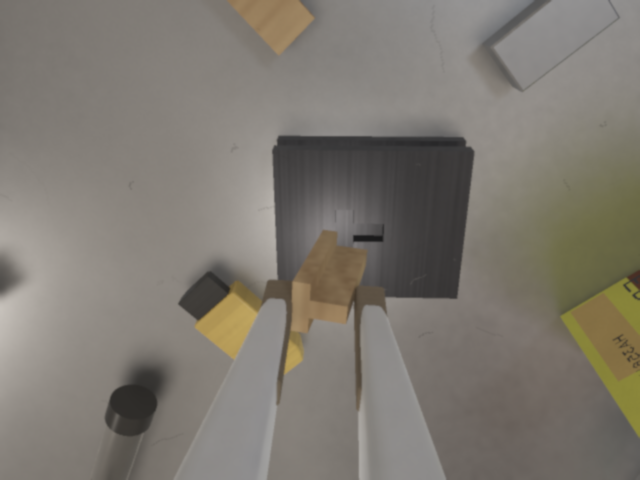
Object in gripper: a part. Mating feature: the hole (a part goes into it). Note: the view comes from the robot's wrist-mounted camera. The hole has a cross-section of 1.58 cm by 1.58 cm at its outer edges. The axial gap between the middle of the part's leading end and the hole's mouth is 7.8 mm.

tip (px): [344, 253]
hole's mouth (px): [359, 232]
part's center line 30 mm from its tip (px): [324, 298]
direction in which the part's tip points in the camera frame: [0.21, -0.37, 0.90]
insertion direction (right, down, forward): [0.04, -0.42, 0.91]
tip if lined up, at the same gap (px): [359, 242]
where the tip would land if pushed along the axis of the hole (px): [344, 243]
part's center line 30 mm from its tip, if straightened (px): [343, 303]

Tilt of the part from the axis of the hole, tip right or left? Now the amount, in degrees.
right, 10°

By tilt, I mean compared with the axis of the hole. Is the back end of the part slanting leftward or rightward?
It slants leftward.

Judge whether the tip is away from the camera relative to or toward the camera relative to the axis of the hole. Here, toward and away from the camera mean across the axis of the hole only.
away

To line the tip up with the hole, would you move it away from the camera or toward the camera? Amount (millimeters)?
toward, 4 mm

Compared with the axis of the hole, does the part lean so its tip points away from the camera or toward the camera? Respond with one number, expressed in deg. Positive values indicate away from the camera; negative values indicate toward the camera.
3

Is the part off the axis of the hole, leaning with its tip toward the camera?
no
